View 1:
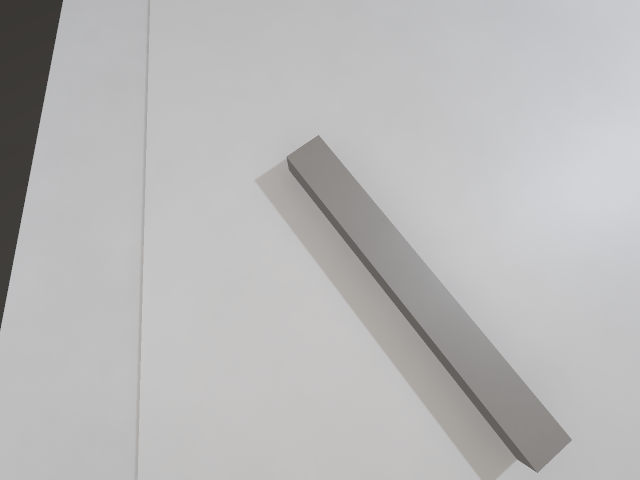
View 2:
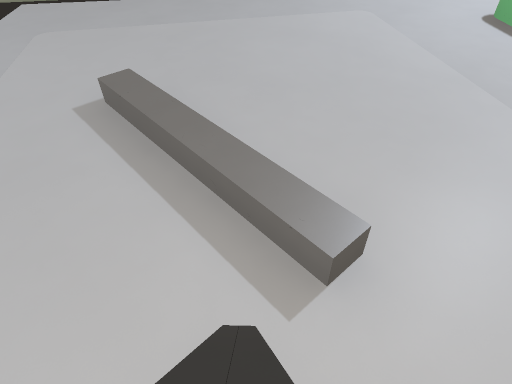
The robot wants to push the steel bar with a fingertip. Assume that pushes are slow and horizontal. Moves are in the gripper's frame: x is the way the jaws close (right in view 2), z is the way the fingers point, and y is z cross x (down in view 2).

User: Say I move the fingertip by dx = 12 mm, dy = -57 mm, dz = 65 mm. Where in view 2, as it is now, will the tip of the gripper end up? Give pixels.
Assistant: (269, 182)

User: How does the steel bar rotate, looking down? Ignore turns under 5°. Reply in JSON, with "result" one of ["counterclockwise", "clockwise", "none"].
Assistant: {"result": "counterclockwise"}
